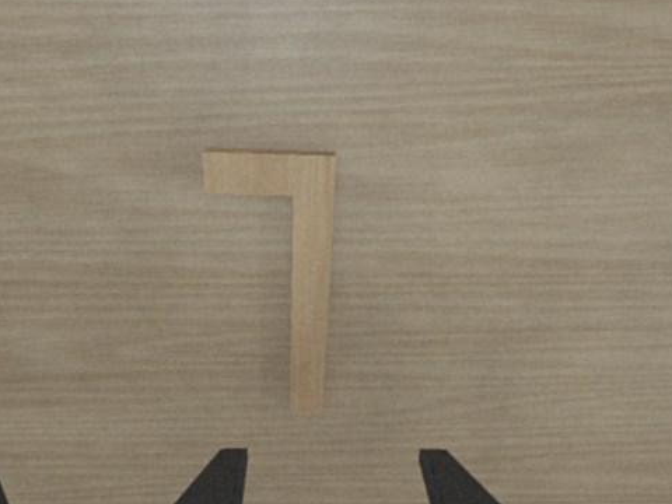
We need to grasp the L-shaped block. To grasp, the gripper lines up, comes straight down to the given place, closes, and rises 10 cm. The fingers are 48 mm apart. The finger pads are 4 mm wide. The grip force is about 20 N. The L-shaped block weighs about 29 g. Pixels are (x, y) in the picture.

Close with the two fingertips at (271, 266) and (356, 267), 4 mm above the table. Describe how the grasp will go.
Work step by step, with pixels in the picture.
Way in: clear.
The fingers overlap it by 7 mm from their tips.
Width at the pads: 20 mm
Once gripped, the pads press on it head-on.
Weight: about 29 g
Center of mass: (297, 270), 8 mm horizontally from the middle of where it's gripped
The pads can hold that.
Answer: It's held firmly, and lifts cleanly.
